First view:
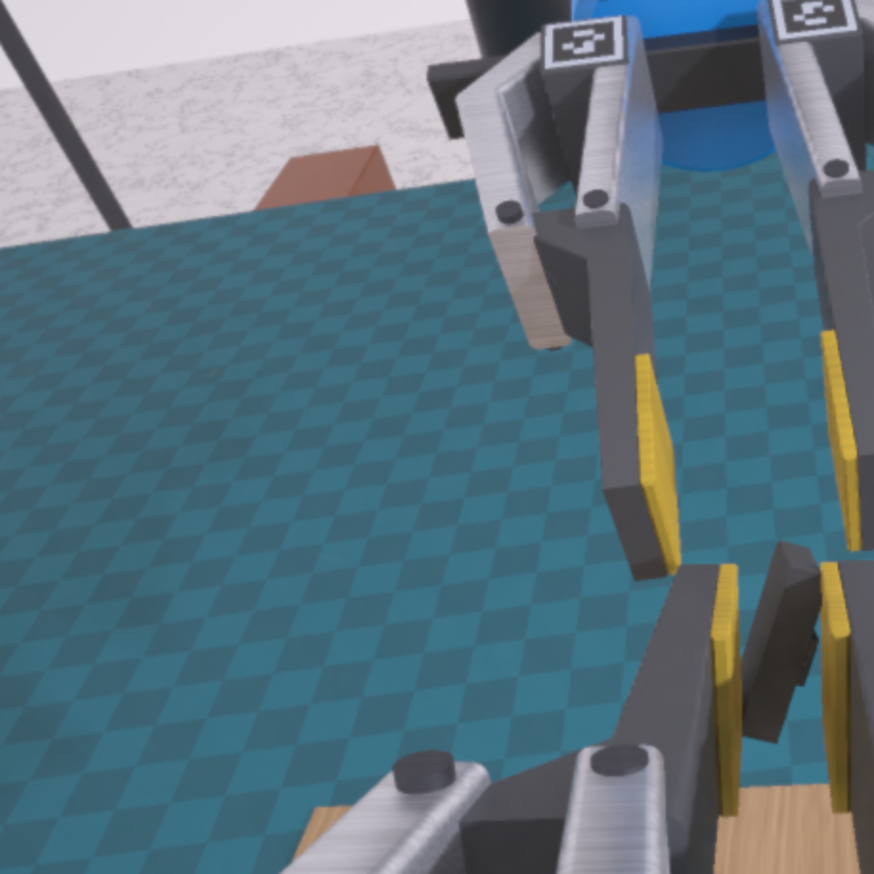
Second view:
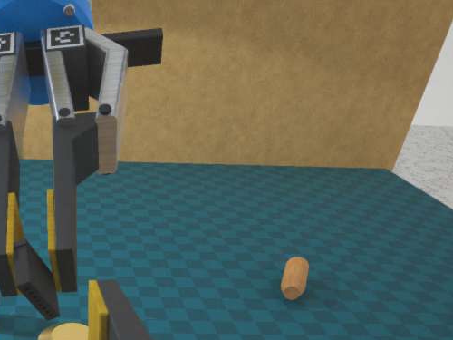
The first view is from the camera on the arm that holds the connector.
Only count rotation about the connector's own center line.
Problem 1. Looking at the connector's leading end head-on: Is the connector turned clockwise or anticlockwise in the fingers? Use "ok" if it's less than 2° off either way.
Anticlockwise

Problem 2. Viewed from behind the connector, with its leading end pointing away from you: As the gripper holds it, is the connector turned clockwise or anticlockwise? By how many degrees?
Clockwise, 18°

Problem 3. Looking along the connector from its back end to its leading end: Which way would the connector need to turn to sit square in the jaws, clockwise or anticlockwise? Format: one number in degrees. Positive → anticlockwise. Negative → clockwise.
18
